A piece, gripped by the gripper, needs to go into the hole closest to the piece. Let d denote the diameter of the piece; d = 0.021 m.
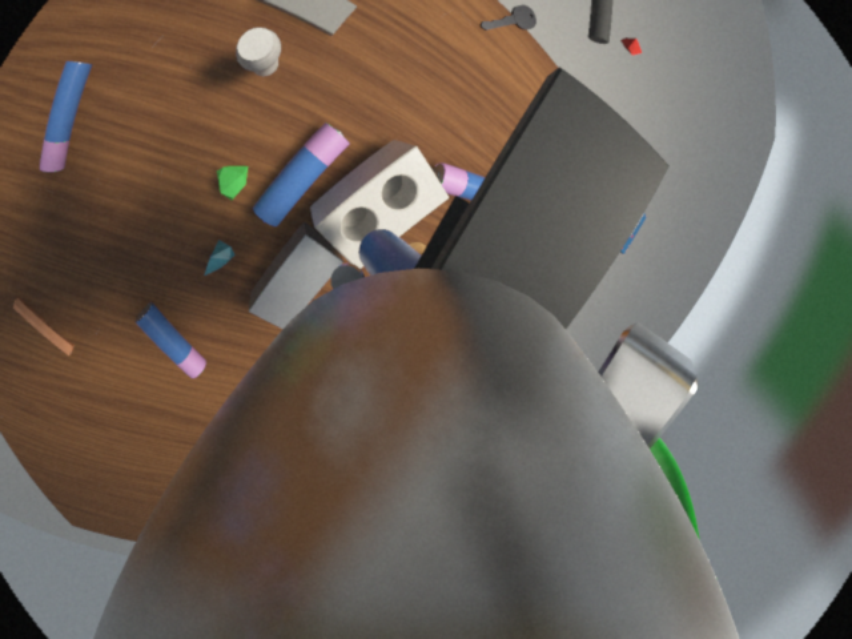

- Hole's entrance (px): (359, 225)
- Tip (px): (379, 249)
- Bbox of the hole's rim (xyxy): [341, 207, 377, 242]
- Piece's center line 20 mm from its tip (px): (394, 265)
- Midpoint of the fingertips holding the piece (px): (427, 296)
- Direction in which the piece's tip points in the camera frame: [-0.43, -0.51, 0.74]
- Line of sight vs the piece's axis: 27 degrees
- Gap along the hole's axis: 40.0 mm
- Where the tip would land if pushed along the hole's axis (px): (361, 222)
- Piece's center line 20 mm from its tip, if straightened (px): (392, 269)
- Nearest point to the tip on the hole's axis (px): (377, 253)
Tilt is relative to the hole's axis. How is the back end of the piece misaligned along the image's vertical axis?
Tilted up
